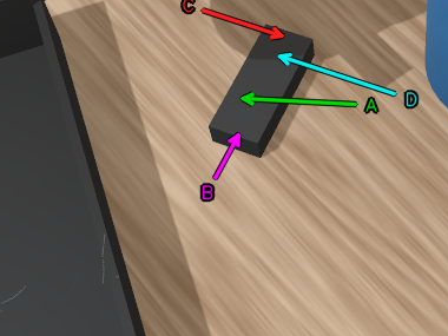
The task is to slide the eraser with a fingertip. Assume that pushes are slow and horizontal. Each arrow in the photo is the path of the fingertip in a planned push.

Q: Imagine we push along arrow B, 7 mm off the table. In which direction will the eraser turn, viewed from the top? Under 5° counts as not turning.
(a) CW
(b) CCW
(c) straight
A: c
